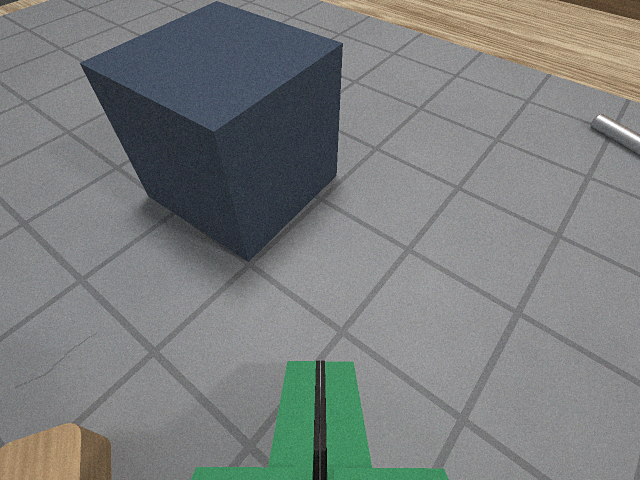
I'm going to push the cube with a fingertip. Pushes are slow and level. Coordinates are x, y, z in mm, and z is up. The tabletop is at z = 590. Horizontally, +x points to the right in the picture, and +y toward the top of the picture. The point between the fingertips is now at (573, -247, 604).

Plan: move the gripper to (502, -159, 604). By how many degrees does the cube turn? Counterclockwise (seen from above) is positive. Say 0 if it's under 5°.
-11

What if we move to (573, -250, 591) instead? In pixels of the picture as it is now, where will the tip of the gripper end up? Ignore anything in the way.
(320, 410)

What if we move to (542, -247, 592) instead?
(214, 398)
